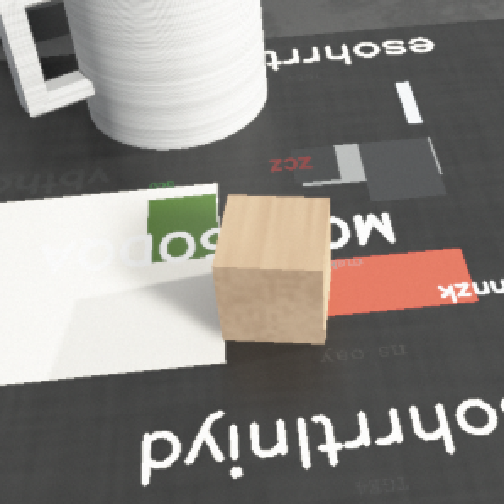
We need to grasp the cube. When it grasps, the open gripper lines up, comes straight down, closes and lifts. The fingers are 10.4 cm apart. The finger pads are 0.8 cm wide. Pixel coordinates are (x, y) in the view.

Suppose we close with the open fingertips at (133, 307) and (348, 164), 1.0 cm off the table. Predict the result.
It slips out as the fingers close.
